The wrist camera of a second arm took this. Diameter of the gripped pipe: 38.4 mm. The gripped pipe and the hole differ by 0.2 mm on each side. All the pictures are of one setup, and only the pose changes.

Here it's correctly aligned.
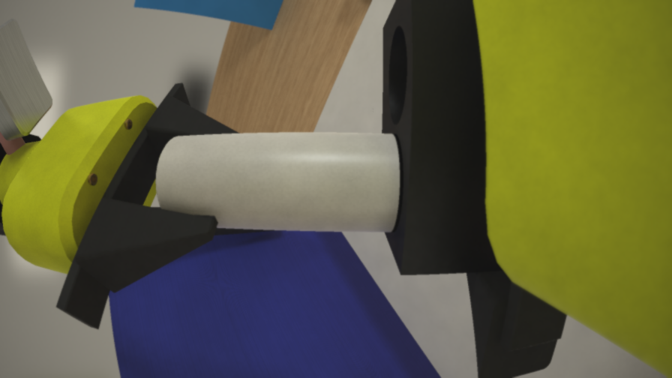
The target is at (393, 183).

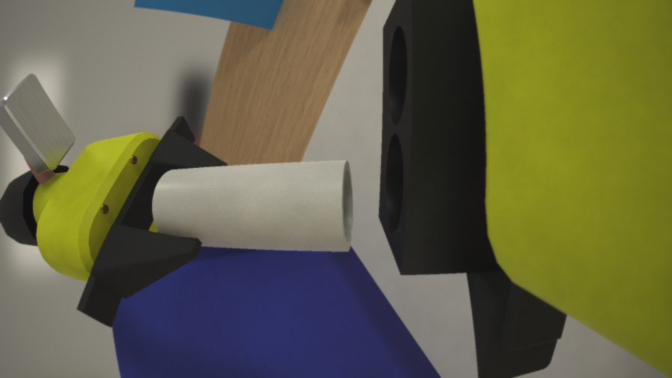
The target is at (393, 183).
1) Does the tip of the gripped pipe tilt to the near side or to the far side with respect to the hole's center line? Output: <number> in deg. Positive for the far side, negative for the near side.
-8
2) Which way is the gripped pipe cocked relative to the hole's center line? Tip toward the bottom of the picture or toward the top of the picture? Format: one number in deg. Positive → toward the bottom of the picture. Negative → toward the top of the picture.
-2
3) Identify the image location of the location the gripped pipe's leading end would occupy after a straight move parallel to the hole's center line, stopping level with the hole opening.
(388, 206)
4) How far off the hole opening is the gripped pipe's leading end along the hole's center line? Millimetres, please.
17.3 mm

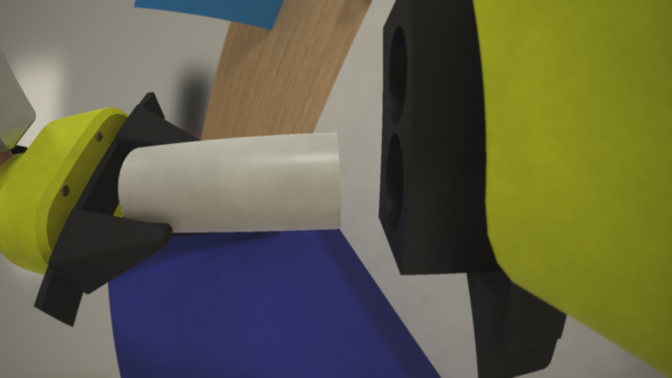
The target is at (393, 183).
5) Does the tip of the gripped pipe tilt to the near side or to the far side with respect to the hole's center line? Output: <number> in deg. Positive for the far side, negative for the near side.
2
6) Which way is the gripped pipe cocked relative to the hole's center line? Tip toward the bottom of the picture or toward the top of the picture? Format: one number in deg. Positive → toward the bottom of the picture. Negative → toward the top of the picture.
-3
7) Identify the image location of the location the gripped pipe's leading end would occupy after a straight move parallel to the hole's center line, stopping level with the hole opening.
(391, 181)
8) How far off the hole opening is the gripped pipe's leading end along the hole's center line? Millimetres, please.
21.7 mm

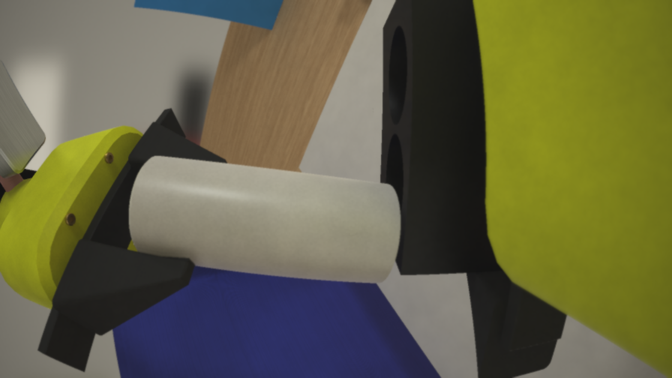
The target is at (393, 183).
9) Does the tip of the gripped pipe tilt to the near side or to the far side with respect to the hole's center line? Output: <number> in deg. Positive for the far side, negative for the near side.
11
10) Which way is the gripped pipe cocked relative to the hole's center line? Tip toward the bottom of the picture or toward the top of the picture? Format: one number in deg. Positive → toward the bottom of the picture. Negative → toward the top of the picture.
6
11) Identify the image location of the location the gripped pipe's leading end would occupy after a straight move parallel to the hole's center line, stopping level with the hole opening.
(393, 233)
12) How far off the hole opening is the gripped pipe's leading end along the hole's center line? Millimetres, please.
4.9 mm

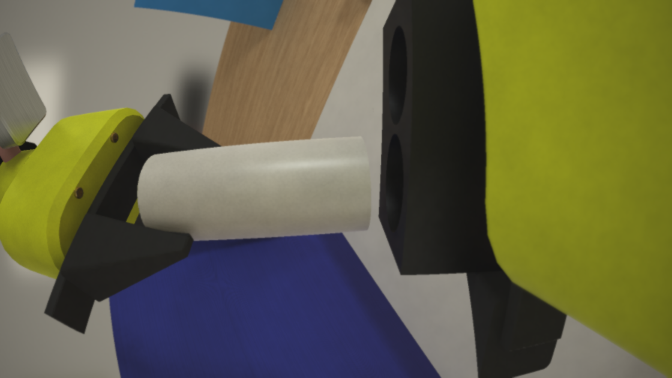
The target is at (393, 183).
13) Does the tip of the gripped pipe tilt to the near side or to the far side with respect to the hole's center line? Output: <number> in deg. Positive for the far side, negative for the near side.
4
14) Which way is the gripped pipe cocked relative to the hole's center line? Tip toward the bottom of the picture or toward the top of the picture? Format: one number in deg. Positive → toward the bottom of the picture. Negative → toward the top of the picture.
-5
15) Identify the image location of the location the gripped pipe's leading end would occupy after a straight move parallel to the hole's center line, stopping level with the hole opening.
(390, 184)
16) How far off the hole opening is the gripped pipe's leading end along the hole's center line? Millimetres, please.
11.7 mm

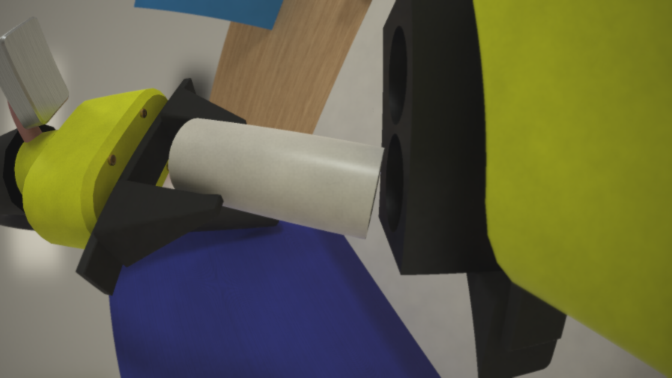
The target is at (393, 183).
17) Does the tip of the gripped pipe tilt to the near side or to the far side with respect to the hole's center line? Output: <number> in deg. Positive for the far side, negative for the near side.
-8
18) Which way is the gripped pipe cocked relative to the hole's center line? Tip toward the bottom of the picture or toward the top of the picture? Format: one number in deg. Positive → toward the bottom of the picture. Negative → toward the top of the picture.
11
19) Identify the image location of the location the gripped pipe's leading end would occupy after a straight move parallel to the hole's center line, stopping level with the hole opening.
(390, 194)
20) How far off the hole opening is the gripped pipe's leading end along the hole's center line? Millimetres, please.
6.3 mm

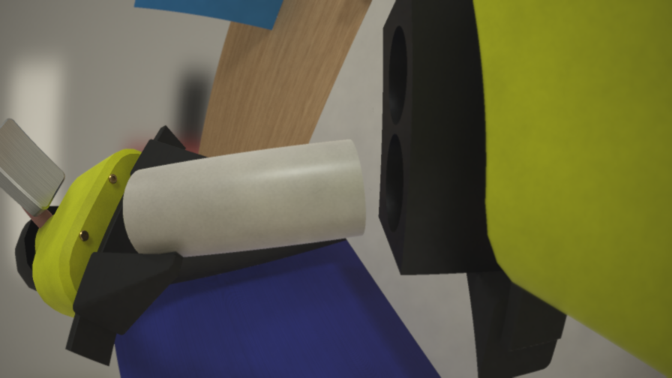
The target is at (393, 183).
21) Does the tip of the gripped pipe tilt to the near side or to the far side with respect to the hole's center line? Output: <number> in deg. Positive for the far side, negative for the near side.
7
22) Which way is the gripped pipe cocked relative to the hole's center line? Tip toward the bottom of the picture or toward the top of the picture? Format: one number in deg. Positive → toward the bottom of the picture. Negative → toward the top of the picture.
-8
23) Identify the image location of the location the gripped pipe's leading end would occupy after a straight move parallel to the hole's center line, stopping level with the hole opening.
(392, 188)
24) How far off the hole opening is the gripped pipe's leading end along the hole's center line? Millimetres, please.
15.1 mm

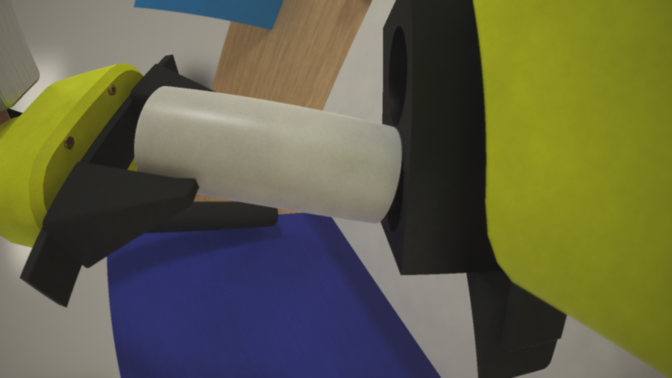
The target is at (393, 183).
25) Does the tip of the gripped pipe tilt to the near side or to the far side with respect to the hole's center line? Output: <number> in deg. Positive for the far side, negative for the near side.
11
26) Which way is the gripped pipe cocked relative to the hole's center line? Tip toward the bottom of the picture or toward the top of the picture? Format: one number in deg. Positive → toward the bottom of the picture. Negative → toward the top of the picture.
9
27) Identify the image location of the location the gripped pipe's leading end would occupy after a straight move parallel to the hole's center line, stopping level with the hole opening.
(393, 175)
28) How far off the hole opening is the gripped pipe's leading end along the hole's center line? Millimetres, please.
4.9 mm
